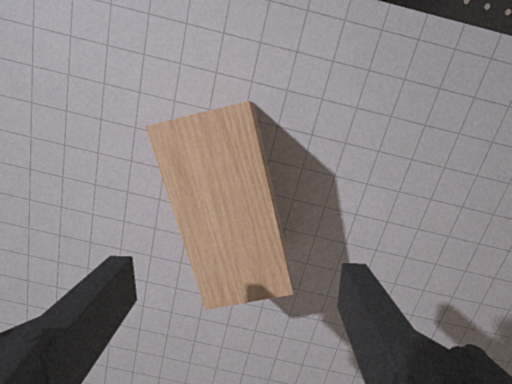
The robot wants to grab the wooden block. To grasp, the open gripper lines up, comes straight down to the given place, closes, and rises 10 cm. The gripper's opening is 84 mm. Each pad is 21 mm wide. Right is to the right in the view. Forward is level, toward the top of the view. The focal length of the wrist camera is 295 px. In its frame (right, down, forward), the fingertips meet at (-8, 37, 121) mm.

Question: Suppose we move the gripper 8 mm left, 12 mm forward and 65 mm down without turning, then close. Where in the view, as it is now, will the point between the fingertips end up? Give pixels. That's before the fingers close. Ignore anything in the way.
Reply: (232, 204)

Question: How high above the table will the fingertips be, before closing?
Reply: 62 mm

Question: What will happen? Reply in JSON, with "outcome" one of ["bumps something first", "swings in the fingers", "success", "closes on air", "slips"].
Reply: {"outcome": "success"}
